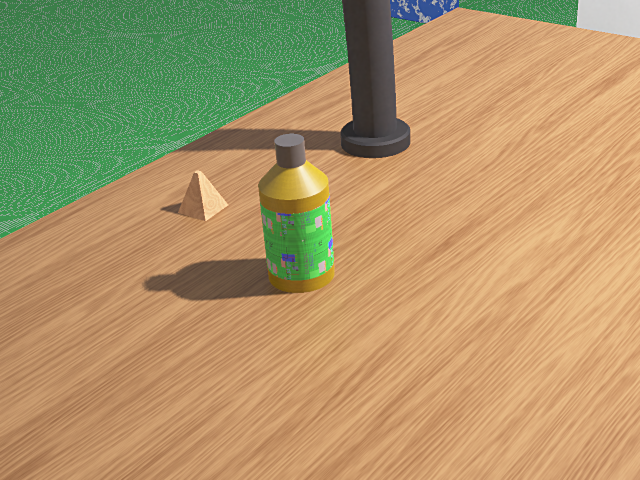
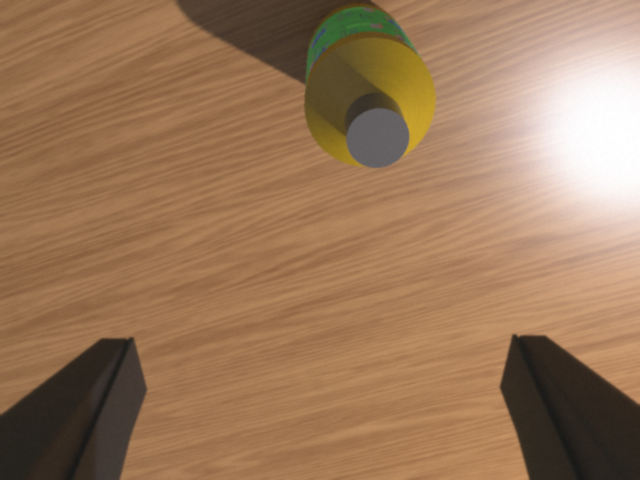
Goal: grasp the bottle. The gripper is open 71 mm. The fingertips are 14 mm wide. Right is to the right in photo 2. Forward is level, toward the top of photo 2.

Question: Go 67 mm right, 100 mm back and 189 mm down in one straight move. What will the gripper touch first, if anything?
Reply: Nothing
